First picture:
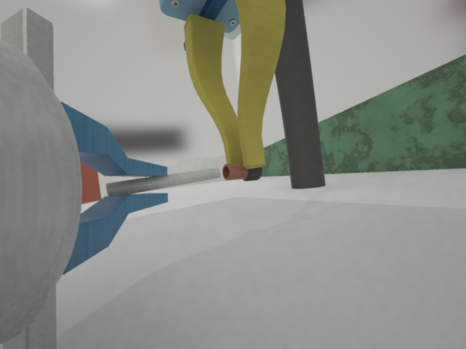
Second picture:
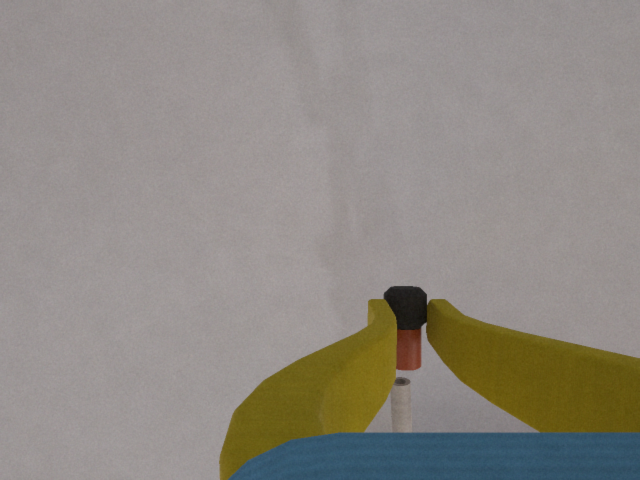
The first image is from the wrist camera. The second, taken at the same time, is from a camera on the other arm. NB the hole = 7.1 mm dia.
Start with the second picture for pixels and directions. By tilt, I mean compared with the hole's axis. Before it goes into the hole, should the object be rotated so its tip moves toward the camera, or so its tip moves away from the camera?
It should be rotated so its tip moves away from the camera.
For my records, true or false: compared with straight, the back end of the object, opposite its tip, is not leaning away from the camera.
False
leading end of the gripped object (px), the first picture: [217, 172]
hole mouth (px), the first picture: [226, 172]
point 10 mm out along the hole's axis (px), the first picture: [210, 173]
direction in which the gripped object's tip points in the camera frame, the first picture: [0.79, -0.15, 0.59]
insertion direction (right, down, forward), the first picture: [0.84, -0.07, 0.54]
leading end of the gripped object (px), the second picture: [400, 381]
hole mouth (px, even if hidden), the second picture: [404, 365]
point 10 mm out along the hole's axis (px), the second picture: [404, 398]
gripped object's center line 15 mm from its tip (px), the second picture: [401, 427]
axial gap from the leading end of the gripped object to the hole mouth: 5 mm
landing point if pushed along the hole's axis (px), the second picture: [400, 365]
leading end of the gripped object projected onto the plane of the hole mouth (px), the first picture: [224, 172]
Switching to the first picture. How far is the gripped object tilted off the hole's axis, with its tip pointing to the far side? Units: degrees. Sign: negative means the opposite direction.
4
